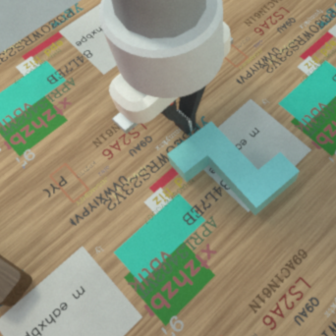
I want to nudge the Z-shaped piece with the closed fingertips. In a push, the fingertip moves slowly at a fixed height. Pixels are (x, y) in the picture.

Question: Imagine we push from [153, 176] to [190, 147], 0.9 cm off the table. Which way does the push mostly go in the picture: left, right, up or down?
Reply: right

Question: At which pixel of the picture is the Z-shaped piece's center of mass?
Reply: [232, 167]

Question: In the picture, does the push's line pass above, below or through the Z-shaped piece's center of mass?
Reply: Above it

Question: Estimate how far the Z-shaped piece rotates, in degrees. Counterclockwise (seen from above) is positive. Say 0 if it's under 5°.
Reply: -20
